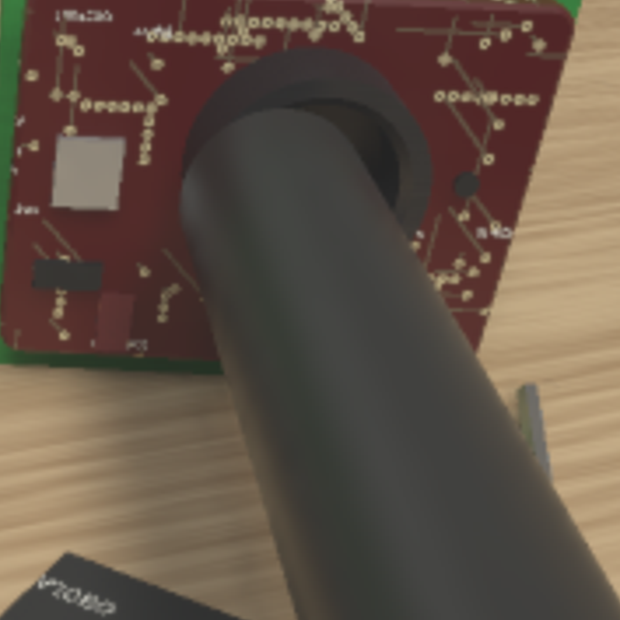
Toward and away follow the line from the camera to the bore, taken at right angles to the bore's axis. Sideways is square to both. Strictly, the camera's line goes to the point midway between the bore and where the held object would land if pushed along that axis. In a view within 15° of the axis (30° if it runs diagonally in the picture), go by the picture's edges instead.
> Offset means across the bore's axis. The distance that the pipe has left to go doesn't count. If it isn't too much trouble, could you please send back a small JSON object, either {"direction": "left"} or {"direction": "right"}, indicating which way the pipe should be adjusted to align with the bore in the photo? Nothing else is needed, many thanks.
{"direction": "right"}

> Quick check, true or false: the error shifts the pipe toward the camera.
True

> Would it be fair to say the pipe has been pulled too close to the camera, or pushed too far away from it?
pulled

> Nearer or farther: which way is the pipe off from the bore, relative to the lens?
Nearer
